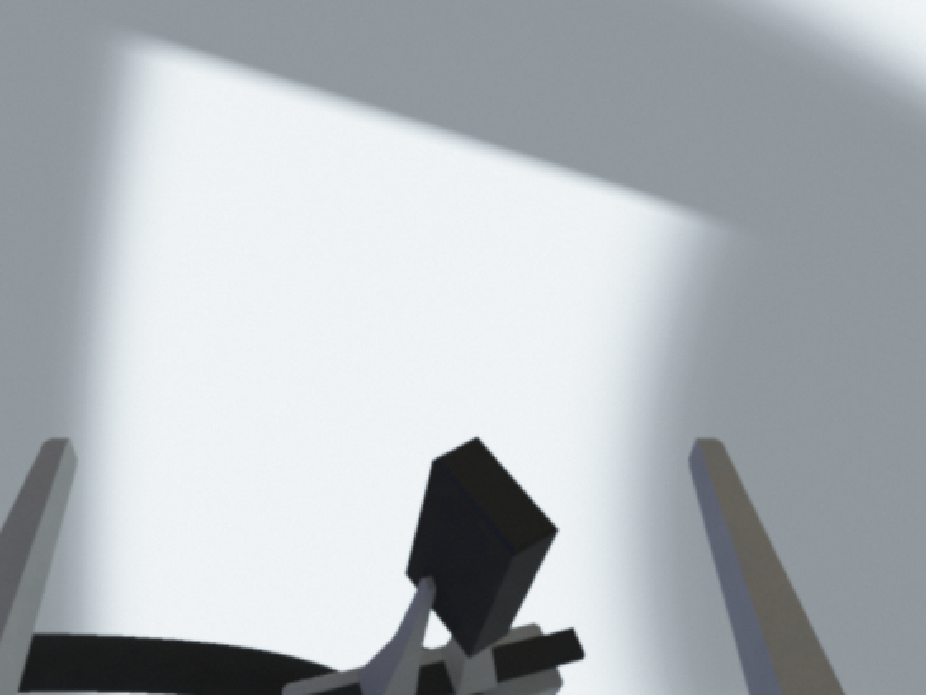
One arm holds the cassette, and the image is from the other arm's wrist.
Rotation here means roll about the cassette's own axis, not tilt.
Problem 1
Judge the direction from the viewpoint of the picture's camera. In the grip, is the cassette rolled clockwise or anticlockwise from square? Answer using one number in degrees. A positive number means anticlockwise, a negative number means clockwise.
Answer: +18
